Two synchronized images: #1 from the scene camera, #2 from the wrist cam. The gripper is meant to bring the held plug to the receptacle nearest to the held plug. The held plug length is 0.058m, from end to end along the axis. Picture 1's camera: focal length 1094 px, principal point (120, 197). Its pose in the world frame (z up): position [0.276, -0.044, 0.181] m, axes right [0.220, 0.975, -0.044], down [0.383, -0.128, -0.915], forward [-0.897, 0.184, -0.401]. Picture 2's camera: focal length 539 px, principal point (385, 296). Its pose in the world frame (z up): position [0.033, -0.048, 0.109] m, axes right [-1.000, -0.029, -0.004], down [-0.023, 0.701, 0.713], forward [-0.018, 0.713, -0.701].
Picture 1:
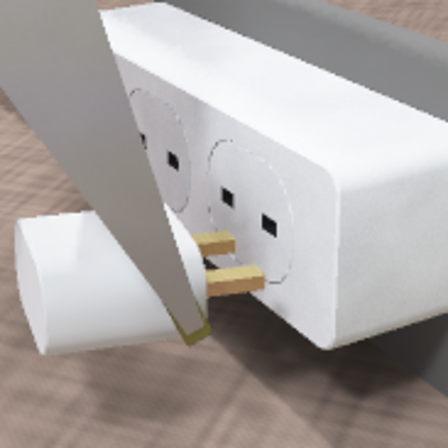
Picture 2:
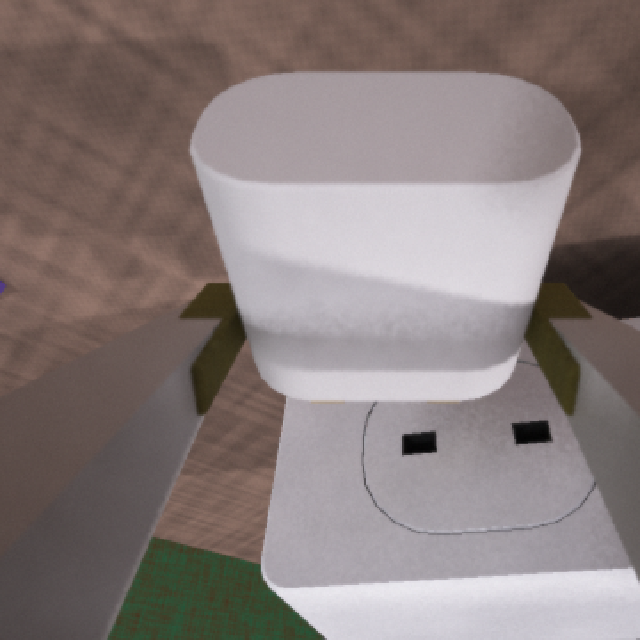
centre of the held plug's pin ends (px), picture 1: (246, 258)
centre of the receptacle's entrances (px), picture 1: (247, 211)
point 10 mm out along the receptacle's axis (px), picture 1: (216, 218)
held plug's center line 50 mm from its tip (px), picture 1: (61, 281)
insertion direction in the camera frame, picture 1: [0.90, -0.21, 0.38]
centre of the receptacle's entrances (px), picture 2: (474, 437)
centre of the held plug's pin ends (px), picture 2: (385, 395)
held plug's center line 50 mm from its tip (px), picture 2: (385, 181)
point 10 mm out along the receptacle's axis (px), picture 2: (470, 410)
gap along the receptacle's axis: 10 mm
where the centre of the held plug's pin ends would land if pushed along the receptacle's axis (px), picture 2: (394, 422)
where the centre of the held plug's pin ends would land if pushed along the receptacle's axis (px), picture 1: (278, 250)
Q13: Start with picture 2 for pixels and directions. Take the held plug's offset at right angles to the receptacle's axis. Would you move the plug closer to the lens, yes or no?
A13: Yes
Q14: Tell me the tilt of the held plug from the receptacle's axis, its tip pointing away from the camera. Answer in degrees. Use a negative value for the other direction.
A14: +4
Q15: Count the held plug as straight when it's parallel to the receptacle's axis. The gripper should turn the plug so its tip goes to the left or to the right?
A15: So the tip goes to the right.
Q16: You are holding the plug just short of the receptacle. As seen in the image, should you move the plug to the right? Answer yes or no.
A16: Yes
